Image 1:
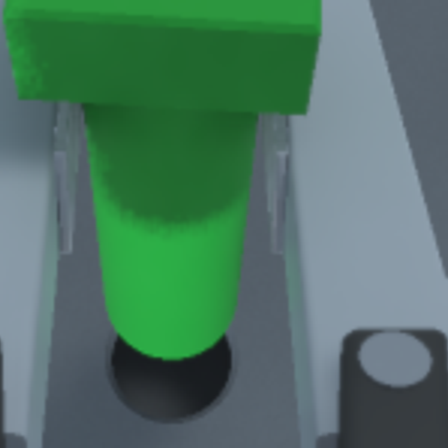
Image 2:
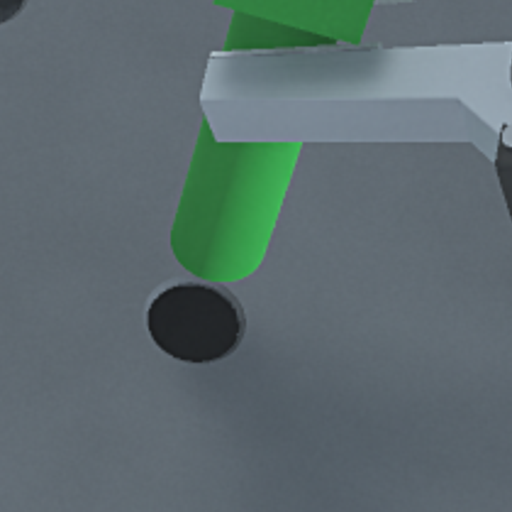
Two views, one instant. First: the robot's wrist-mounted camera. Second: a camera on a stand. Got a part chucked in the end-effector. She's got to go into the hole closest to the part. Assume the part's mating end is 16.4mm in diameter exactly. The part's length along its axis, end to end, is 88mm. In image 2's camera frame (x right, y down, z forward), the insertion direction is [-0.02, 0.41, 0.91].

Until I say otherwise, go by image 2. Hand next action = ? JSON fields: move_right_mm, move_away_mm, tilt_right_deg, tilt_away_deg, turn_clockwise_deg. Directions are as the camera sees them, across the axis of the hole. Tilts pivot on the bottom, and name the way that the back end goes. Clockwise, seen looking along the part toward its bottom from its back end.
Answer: {"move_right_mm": 0.1, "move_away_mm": 0.1, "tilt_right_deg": 0, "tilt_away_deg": 0, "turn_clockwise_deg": 0}
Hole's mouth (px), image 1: (171, 356)
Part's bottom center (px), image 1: (171, 292)
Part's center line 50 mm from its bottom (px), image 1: (171, 115)
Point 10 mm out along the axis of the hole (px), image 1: (171, 333)
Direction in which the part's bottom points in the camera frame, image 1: [0.00, 0.50, 0.86]
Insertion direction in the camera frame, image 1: [0.00, 0.50, 0.86]
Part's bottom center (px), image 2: (217, 241)
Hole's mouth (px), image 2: (194, 319)
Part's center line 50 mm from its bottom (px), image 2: (272, 65)
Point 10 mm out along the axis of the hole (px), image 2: (203, 289)
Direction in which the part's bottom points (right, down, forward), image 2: [-0.02, 0.41, 0.91]
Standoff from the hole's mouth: 25.5 mm
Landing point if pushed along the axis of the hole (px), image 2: (193, 319)
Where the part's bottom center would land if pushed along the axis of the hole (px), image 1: (171, 355)
